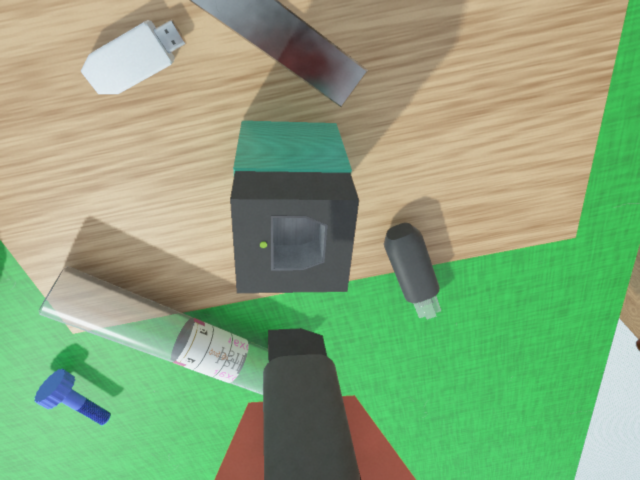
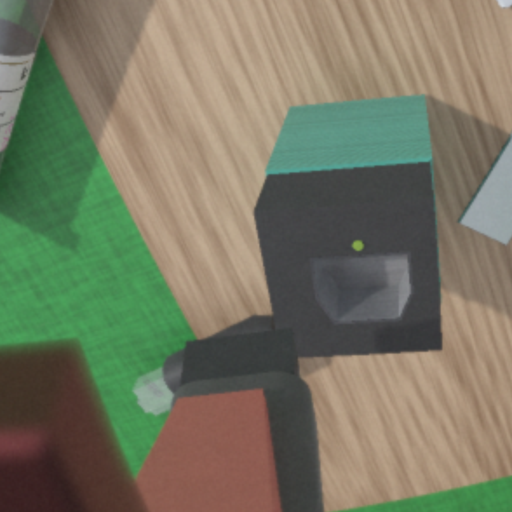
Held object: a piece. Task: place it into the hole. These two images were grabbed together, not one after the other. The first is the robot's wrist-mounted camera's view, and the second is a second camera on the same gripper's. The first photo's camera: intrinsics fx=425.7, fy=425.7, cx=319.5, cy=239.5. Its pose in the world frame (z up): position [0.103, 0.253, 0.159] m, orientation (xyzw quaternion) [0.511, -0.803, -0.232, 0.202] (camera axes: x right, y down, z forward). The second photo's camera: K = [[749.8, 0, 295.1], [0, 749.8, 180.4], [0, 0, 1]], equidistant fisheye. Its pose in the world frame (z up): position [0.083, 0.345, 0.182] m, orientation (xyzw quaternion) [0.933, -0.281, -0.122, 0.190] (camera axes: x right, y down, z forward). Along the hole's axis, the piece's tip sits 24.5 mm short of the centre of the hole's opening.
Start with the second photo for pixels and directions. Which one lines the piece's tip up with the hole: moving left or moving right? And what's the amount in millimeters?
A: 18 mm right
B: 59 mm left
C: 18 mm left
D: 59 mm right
A
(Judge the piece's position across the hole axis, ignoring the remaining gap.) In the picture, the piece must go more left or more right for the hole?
More right
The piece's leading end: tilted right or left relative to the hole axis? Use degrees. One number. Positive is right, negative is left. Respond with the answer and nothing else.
-9
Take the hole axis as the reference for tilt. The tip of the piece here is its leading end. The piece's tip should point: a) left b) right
b
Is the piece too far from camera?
Yes
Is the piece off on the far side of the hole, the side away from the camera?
Yes
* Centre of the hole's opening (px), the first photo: [298, 244]
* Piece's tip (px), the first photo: [295, 354]
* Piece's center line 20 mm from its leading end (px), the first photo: [301, 415]
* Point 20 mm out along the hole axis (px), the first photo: [302, 290]
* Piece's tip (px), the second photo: [246, 366]
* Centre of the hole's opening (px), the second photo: [363, 289]
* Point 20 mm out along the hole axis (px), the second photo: [358, 352]
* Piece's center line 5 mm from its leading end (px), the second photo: [245, 385]
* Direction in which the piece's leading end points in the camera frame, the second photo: [-0.03, -0.43, 0.90]
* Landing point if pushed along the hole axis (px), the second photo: [268, 288]
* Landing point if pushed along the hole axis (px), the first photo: [292, 292]
